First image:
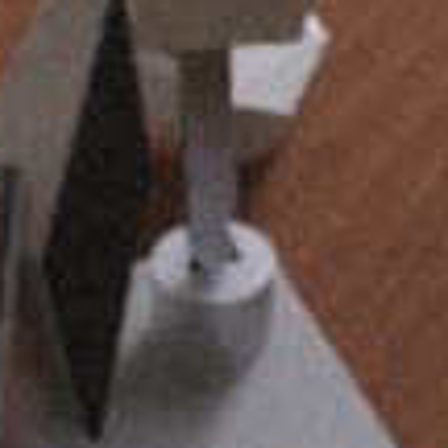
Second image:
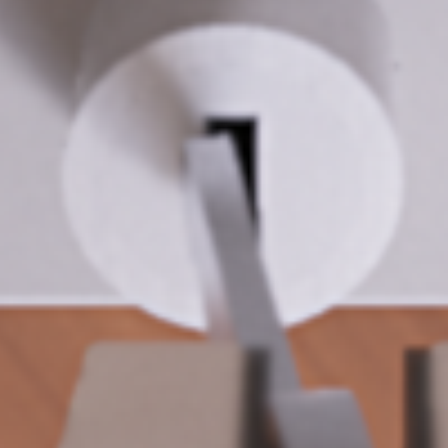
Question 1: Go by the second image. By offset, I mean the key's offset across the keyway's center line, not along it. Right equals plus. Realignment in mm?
1.6 mm
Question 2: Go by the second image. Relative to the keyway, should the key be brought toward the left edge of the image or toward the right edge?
It should be brought toward the right edge.
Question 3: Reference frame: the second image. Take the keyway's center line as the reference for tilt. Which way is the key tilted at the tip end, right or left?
Left
